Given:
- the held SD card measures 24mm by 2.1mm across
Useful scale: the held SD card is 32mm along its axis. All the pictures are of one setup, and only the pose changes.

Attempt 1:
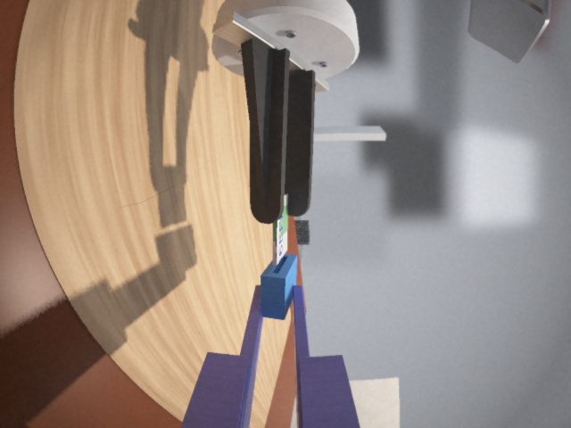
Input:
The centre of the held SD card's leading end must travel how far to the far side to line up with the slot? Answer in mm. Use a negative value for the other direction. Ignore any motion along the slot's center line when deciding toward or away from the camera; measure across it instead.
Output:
-0.1
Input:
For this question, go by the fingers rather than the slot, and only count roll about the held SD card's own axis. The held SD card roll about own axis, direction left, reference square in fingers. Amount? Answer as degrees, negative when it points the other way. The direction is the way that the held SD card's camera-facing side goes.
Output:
-22
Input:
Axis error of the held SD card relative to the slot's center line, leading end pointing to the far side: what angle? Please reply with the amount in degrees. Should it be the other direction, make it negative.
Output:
0
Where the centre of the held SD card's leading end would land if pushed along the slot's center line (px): (280, 263)
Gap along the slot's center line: 3.9 mm

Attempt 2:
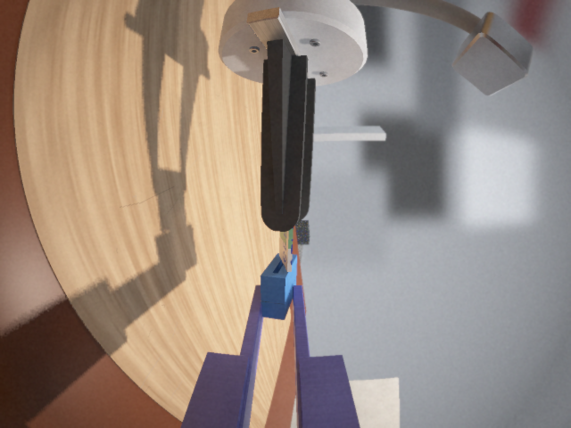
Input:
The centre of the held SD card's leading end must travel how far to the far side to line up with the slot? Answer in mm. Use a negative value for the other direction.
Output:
0.4
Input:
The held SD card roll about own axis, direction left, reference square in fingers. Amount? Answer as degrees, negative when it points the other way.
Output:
-26
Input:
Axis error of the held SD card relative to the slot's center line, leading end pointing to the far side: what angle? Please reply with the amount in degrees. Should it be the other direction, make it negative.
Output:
0
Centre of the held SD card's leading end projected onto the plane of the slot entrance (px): (284, 264)
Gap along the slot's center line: 0.8 mm

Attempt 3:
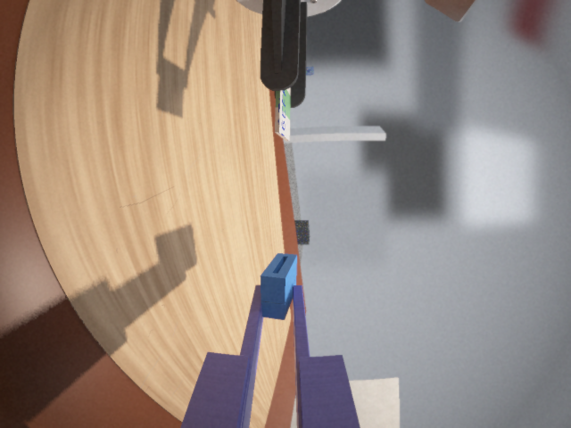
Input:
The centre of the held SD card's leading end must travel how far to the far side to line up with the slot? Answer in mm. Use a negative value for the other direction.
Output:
0.0
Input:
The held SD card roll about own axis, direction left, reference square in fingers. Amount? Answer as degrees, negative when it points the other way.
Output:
0
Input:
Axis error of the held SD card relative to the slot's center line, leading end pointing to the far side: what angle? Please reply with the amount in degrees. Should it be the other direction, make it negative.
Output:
0
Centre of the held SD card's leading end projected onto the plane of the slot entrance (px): (280, 264)
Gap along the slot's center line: 64.9 mm

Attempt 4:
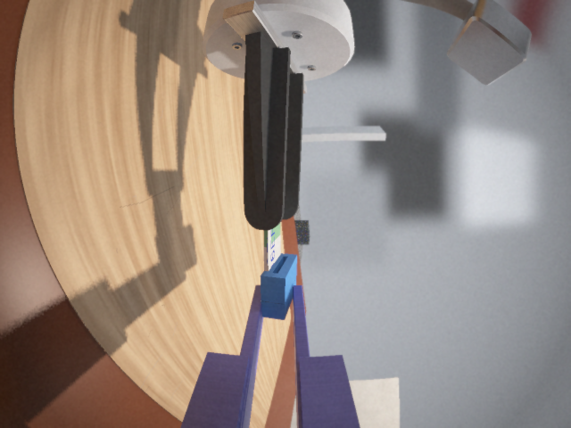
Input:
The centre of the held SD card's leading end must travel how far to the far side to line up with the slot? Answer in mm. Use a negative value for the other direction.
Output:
3.3
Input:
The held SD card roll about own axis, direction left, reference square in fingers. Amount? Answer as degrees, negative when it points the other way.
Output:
-5
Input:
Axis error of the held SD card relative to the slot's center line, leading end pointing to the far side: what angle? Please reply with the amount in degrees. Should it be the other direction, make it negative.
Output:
0
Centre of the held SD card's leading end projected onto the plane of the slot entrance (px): (272, 266)
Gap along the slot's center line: 2.3 mm

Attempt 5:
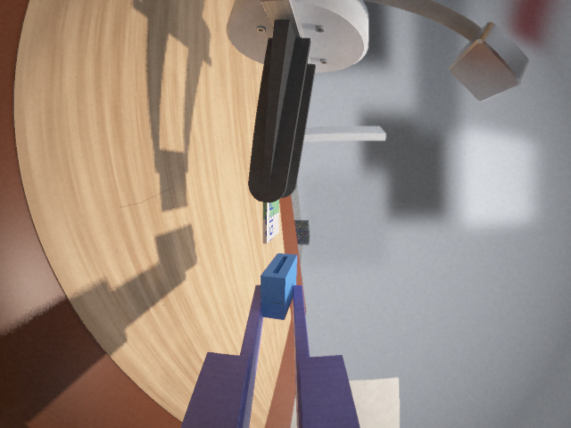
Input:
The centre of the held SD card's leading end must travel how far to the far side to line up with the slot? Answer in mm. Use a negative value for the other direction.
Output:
-3.0
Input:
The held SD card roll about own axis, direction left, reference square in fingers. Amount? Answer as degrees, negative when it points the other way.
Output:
0
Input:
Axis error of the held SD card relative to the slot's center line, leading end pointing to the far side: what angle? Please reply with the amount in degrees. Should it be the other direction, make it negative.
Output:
0
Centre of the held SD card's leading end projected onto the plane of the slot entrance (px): (271, 261)
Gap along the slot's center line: 13.6 mm

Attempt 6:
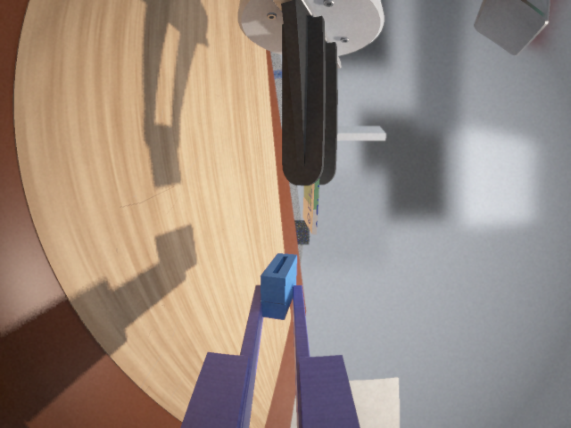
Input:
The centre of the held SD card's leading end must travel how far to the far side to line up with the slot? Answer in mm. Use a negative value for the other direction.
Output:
2.2
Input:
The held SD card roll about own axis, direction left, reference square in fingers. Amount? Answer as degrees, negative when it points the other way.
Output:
-31
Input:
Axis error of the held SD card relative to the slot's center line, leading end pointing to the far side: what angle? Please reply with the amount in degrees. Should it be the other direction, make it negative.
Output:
9
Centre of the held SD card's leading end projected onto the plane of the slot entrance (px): (307, 266)
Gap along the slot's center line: 21.7 mm

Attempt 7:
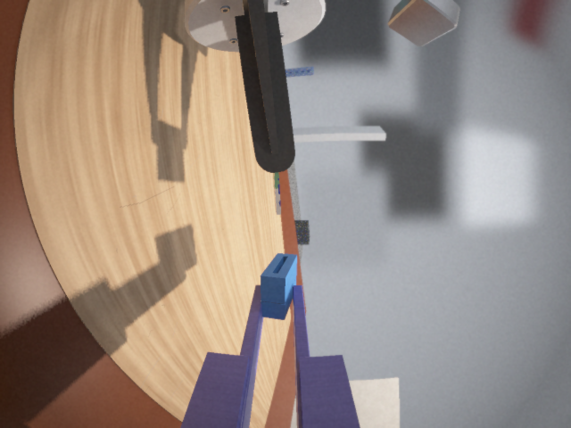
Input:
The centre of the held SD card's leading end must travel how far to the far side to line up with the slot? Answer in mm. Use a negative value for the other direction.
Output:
-1.3
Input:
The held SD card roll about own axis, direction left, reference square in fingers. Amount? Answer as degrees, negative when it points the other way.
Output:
0
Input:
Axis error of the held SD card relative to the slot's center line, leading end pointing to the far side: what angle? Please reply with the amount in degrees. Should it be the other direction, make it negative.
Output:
-1
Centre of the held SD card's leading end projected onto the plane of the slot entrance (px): (277, 263)
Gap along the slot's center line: 27.8 mm

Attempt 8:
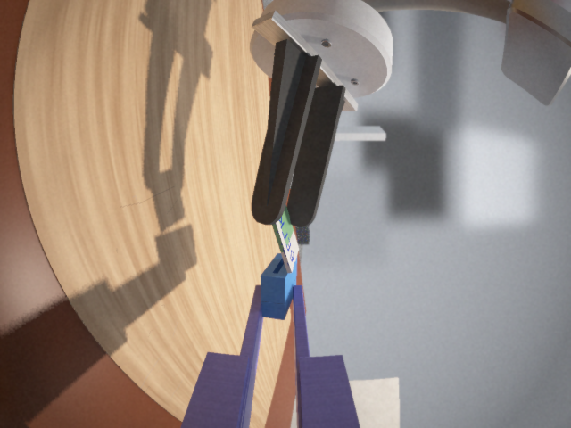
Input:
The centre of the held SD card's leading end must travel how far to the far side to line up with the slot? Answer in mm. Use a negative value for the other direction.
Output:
1.1
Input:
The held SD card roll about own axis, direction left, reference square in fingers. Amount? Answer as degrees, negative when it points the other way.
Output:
-22
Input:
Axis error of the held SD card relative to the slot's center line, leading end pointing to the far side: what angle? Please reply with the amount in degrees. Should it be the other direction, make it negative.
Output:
8
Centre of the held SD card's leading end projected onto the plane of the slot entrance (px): (293, 265)
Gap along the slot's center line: 2.6 mm
